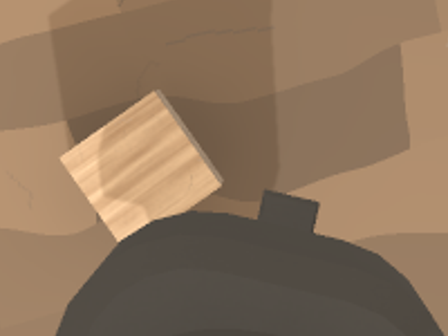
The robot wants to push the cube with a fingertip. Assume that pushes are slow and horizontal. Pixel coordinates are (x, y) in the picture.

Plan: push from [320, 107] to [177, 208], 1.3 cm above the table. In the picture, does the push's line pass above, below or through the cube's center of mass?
Below it

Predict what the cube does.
It slides, and turns clockwise by about 50° (seen from above).
